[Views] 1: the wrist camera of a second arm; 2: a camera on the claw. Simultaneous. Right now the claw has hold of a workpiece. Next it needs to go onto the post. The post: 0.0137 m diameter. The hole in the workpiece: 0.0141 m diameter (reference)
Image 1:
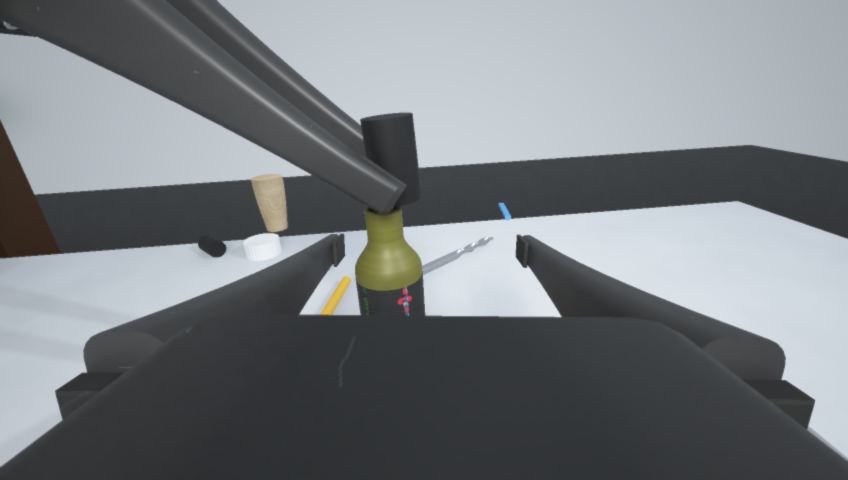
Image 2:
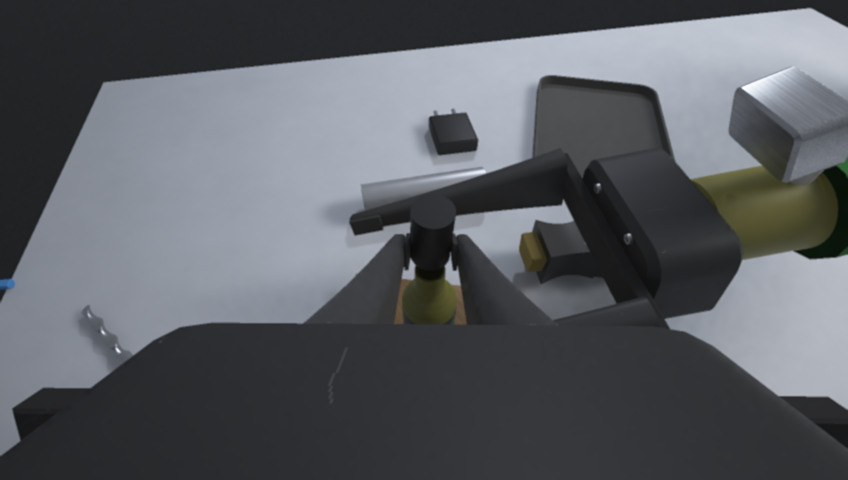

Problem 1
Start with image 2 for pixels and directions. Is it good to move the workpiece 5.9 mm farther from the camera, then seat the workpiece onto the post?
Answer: Not yet. That move goes the wrong way. Swing the workpiece's upper end 3° farther from the camera, pivoting on its lower end. Shift the workpiece 5.9 mm closer to the camera. Then slide it straight on.
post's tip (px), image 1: [382, 208]
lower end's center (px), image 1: [397, 199]
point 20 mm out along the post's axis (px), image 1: [377, 153]
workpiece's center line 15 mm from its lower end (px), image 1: [392, 157]
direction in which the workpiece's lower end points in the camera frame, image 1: [0.10, 0.91, 0.40]
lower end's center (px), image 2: [430, 254]
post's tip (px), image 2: [430, 269]
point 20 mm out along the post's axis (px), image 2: [430, 240]
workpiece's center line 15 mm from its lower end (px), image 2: [431, 233]
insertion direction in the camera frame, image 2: [0.00, 0.64, 0.77]
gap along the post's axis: 3.4 mm
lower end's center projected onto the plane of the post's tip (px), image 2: [430, 258]
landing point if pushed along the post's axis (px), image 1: [398, 208]
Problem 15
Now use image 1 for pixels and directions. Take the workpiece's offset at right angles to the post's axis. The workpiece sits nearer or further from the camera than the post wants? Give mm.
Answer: Nearer, 1.5 mm.
